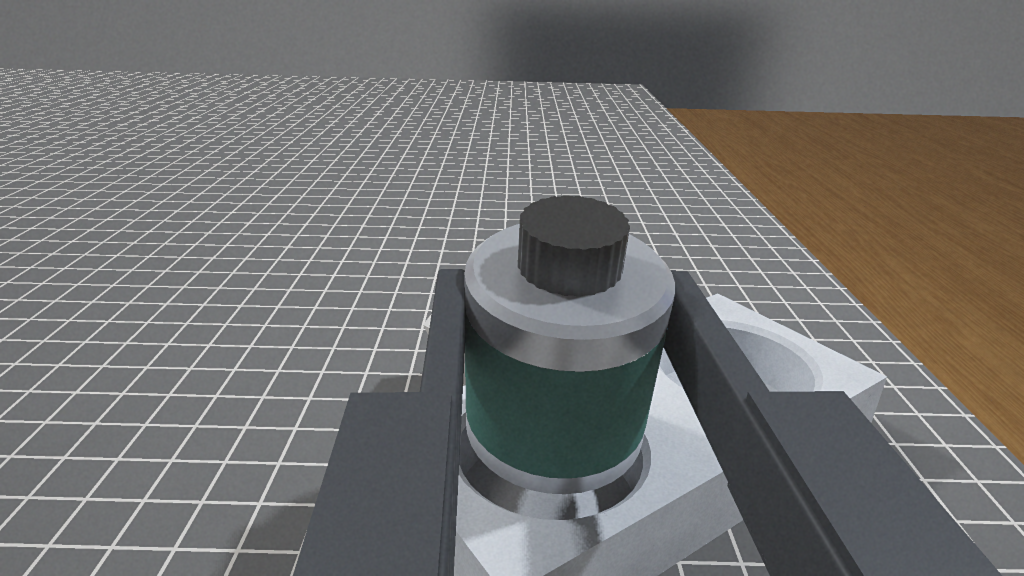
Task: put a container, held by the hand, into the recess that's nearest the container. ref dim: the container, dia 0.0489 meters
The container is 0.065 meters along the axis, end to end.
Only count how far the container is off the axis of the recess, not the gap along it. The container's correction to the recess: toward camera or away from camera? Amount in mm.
Toward camera, 2.1 mm.

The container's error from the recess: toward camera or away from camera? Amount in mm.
Away from camera, 2.1 mm.

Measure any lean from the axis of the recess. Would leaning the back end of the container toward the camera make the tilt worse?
Yes

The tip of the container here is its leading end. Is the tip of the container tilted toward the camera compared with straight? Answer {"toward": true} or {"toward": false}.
{"toward": false}

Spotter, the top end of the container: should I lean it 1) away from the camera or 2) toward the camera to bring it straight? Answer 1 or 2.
1

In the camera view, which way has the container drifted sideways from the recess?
To the right

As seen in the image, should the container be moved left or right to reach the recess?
Left

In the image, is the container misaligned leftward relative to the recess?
No
